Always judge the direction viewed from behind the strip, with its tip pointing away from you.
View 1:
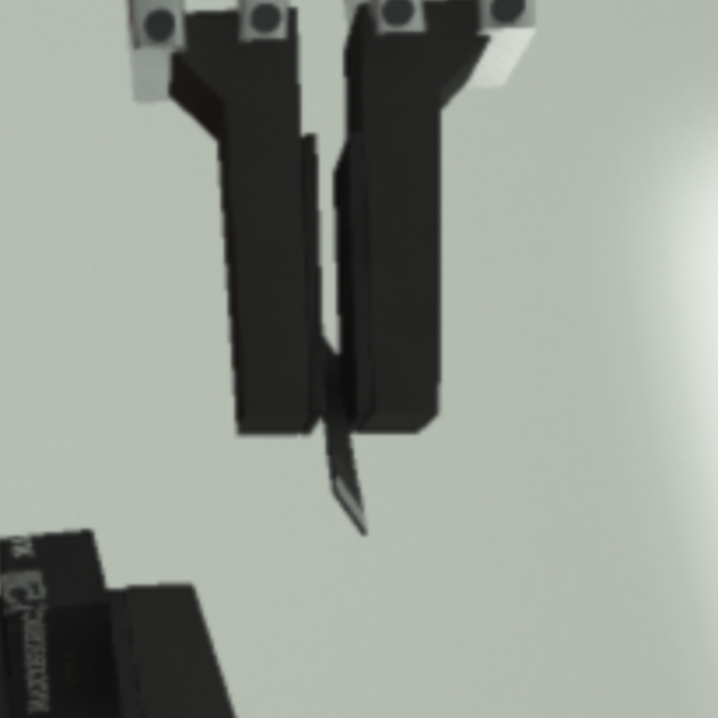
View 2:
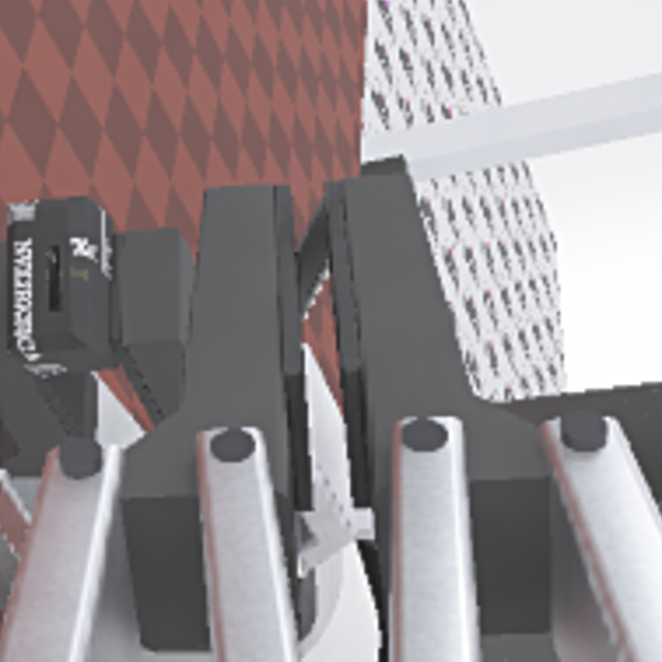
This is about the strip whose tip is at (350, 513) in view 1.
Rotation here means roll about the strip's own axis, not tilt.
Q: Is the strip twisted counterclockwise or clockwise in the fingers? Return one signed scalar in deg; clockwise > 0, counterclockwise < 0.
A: 31
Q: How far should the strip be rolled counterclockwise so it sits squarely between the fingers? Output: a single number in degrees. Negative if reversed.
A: 31
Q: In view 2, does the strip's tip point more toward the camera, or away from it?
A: Away
